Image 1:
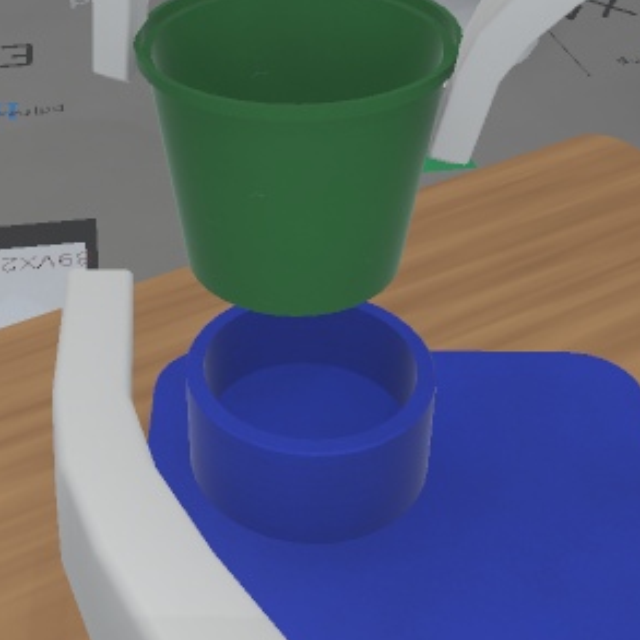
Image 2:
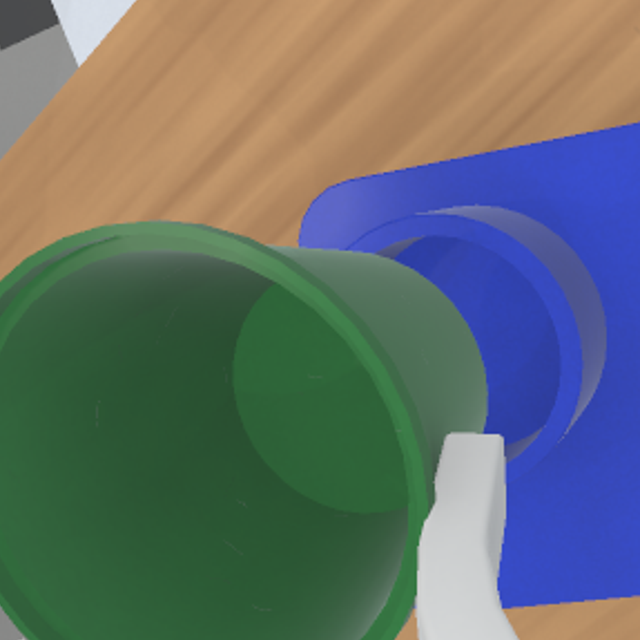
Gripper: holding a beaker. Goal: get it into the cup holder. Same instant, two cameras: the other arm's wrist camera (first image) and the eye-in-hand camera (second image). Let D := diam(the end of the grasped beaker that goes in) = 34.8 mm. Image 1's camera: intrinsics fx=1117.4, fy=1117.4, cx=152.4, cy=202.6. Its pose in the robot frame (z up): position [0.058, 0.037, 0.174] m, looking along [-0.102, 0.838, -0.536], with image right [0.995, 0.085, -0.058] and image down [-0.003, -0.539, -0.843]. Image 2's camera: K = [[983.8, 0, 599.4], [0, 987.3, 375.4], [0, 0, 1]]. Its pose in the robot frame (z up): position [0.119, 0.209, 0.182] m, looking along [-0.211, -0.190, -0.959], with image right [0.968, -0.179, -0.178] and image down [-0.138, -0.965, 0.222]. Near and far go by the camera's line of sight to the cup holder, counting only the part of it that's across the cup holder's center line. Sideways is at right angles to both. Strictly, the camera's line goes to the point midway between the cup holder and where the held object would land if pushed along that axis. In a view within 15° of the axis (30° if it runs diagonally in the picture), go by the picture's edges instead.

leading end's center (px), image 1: (292, 250)
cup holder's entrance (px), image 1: (309, 364)
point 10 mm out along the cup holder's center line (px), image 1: (310, 318)
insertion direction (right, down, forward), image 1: [0.06, 0.84, 0.54]
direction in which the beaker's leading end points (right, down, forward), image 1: [0.06, 0.84, 0.54]
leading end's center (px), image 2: (355, 388)
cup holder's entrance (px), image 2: (440, 360)
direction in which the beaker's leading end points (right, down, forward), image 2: [0.18, -0.22, 0.96]
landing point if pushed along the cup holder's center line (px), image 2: (419, 352)
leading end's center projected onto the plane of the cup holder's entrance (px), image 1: (291, 357)
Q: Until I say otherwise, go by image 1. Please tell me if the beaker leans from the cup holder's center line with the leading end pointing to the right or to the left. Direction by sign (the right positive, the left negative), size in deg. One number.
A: 0
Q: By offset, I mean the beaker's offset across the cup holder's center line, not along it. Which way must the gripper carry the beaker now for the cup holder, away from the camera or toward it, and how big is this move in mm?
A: Toward the camera, 1.5 mm.
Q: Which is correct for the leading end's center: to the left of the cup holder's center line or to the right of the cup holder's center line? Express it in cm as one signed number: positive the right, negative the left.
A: -0.30
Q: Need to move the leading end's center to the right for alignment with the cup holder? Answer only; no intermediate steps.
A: yes
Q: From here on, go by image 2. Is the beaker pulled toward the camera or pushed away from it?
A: pushed
